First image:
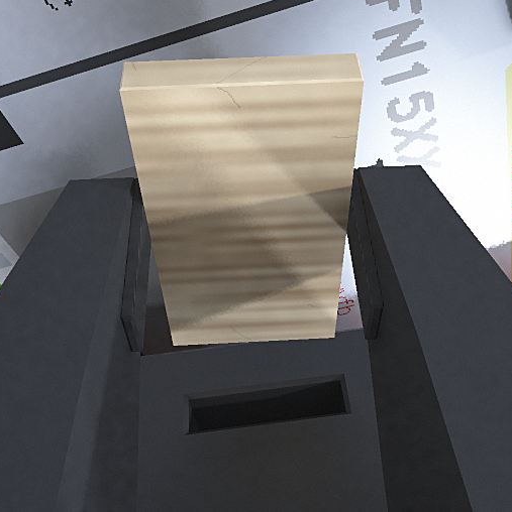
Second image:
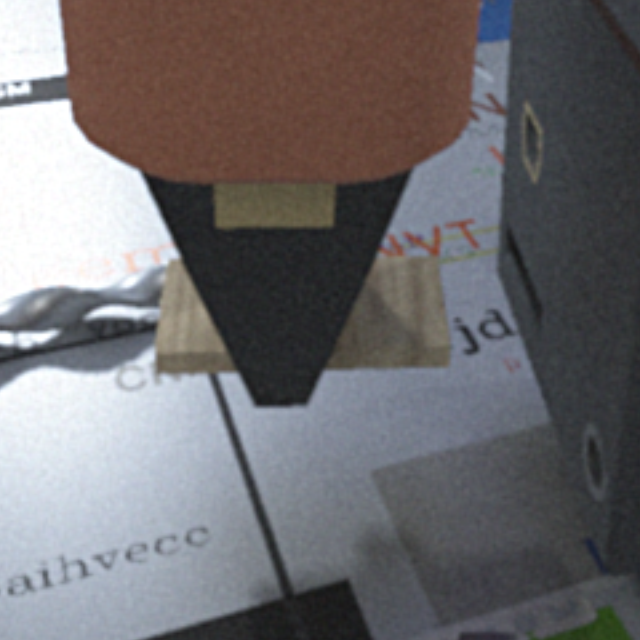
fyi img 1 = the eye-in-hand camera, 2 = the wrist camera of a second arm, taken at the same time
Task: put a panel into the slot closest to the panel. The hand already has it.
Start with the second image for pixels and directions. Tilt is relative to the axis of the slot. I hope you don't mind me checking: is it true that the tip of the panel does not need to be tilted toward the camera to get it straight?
Yes
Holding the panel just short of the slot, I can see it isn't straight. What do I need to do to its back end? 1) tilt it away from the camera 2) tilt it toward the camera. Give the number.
2
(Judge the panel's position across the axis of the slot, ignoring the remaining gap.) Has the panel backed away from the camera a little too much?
Yes
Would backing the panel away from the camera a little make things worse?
Yes
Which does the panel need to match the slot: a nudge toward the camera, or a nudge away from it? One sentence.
It needs a nudge toward the camera.
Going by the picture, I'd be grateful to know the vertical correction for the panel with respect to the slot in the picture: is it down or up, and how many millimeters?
Up, 3.6 mm
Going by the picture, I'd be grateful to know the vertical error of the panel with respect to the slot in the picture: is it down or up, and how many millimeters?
Down, 3.6 mm
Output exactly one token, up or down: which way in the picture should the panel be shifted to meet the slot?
up
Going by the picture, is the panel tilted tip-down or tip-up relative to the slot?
tip-down
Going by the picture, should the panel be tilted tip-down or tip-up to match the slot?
tip-up
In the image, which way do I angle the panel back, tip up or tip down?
Tip up
